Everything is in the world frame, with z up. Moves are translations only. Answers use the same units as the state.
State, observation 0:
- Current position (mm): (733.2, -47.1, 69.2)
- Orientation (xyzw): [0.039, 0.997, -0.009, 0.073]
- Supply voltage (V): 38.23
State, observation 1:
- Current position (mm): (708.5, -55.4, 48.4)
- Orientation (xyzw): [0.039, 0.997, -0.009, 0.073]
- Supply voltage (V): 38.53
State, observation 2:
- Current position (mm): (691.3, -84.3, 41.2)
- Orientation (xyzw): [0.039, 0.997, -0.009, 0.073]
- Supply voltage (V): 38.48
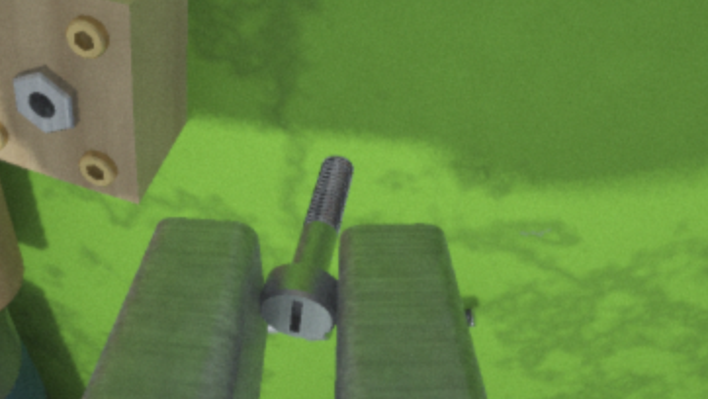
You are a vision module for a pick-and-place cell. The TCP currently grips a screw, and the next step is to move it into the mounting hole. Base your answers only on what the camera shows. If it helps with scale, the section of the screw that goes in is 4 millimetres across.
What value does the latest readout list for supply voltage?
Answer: 38.48 V
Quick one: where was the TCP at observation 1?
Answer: (708.5, -55.4, 48.4)
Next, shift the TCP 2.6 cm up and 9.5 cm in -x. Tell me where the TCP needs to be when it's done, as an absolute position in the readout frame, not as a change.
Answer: (596.3, -84.3, 67.2)
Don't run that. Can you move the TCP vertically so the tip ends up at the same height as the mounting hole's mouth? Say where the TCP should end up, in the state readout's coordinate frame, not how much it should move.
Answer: (691.3, -84.3, 41.0)
